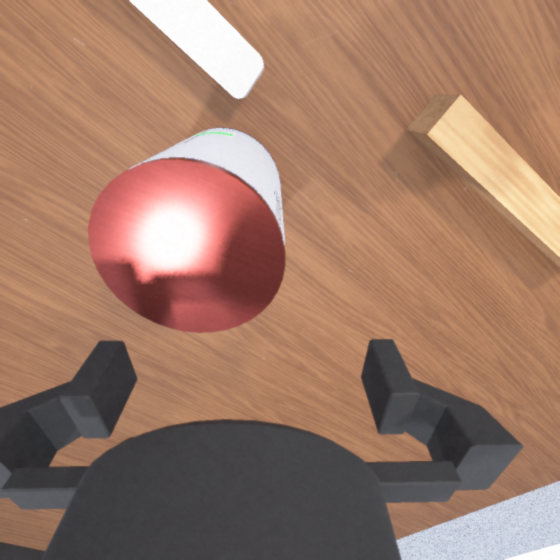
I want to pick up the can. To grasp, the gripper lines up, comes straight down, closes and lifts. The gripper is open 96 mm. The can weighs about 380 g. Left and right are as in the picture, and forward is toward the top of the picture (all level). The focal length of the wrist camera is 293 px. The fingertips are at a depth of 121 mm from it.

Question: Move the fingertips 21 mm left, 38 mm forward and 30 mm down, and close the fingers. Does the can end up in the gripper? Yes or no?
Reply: Yes

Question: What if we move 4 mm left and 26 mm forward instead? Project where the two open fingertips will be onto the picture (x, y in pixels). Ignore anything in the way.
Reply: [101, 309] and [365, 309]

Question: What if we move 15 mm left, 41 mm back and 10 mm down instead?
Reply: [130, 401] and [317, 400]

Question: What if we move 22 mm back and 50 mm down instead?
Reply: [175, 322] and [337, 321]

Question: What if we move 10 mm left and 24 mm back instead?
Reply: [123, 398] and [333, 396]
